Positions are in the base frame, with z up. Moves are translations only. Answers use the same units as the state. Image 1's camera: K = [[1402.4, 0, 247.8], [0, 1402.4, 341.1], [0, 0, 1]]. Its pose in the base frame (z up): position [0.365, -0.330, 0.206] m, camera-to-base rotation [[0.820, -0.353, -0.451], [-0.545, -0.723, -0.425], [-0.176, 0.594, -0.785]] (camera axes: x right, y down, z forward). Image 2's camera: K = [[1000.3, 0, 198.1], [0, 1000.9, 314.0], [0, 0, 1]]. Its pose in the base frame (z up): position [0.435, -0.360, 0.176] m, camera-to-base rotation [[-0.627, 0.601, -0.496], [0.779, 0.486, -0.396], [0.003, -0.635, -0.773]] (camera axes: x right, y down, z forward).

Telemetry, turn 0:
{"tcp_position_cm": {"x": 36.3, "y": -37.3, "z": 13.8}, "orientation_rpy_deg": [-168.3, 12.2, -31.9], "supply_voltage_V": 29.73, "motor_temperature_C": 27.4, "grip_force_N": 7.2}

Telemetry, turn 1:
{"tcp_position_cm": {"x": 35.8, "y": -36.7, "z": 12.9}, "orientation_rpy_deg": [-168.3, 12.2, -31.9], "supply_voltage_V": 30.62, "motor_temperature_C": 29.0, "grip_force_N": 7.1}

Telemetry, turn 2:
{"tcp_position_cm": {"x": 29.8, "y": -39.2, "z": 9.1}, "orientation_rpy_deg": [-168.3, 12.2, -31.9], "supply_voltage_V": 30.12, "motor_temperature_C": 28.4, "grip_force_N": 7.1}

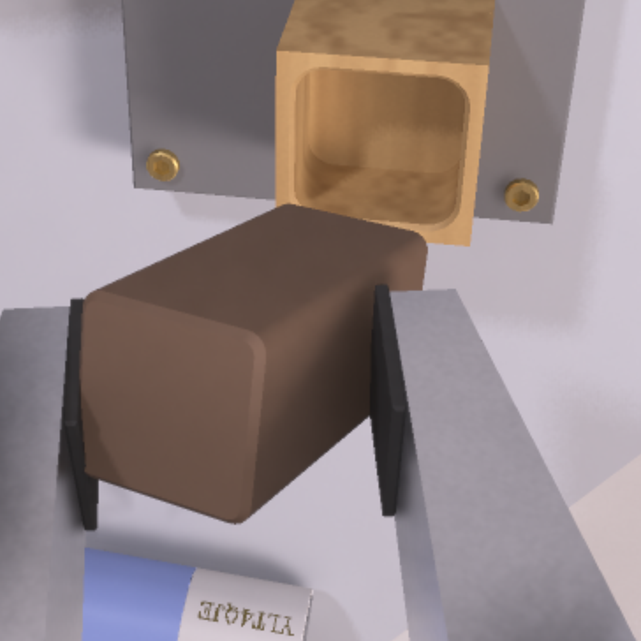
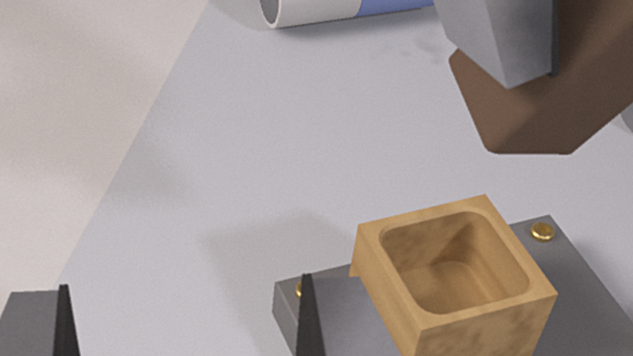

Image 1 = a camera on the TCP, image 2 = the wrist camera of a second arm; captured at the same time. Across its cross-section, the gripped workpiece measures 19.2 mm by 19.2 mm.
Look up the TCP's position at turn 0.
{"x": 36.3, "y": -37.3, "z": 13.8}
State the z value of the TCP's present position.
9.1
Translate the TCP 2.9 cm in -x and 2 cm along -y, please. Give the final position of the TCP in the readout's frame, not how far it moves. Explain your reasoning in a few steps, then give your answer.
Now at {"x": 29.8, "y": -39.2, "z": 9.1}
Move by {"x": -2.9, "y": -2.0, "z": 0.0}
x: 29.8 - 2.9 = 26.9
y: -39.2 - 2.0 = -41.2
z: 9.1 + 0.0 = 9.1
So: {"x": 26.9, "y": -41.2, "z": 9.1}
